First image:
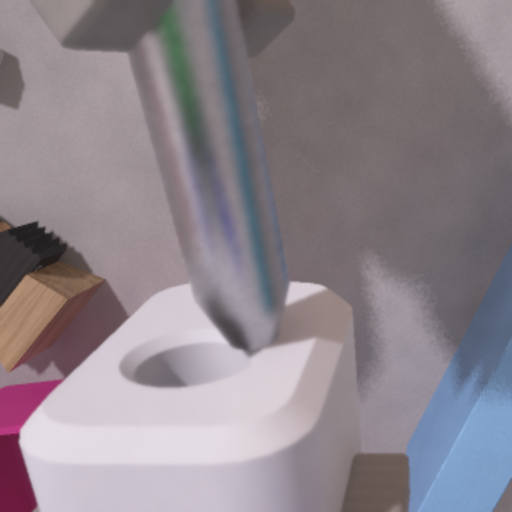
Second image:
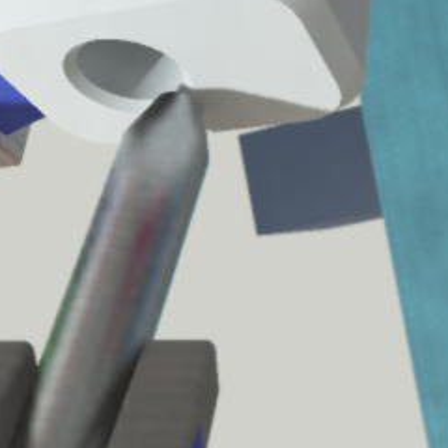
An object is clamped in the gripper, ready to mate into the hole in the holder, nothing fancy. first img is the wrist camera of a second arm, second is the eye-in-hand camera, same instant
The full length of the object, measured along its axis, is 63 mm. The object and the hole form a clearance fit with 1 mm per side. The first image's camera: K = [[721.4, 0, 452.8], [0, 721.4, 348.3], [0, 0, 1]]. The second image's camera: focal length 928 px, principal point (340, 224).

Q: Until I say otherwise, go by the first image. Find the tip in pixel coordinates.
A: (253, 336)

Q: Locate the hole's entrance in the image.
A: (192, 355)

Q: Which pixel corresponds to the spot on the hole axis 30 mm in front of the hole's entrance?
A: (138, 41)

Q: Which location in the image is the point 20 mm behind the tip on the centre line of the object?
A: (211, 153)

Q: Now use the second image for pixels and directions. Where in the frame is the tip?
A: (181, 106)

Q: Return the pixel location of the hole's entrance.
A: (128, 78)

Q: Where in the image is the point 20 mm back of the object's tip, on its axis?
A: (127, 264)

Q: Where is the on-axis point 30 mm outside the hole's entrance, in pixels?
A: (71, 339)

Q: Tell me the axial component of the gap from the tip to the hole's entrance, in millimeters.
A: 0.5

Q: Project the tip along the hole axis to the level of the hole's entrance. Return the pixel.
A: (181, 102)

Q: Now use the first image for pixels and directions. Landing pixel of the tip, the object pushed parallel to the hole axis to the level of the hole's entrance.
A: (254, 340)

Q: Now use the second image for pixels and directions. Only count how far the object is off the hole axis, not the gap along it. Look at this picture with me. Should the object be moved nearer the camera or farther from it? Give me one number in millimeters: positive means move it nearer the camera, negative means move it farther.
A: +2.4 mm

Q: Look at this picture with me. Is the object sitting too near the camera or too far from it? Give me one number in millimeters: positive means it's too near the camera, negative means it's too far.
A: -2.4 mm

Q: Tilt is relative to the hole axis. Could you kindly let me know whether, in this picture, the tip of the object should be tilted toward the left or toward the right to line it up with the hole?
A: The tip should be tilted toward the left.

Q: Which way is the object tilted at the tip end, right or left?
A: Right

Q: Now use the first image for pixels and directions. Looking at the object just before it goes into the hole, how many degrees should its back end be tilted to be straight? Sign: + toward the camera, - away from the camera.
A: -5°
